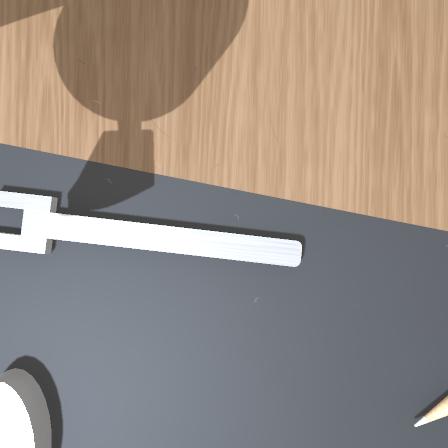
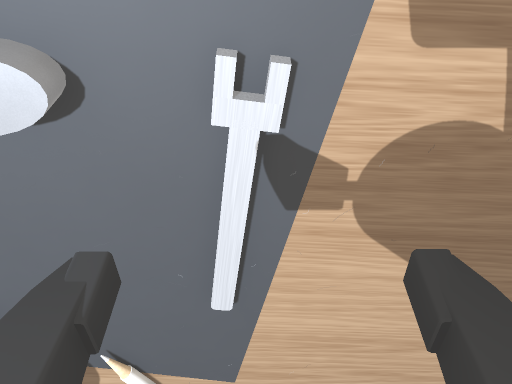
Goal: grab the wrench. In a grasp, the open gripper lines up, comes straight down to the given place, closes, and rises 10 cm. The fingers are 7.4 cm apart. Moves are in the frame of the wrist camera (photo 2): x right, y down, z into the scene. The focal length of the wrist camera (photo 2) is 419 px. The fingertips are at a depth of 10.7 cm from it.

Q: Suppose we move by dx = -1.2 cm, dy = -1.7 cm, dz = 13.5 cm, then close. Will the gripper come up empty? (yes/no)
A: no

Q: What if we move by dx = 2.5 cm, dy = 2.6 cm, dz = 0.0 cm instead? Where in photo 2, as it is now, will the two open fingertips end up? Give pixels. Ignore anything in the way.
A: (216, 368) and (506, 367)

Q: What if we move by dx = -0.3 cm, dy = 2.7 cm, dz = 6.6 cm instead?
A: (161, 303) and (340, 302)

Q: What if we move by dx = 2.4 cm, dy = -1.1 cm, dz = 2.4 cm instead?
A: (218, 218) and (454, 216)

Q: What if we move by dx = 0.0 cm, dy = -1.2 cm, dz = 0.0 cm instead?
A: (117, 220) and (406, 218)
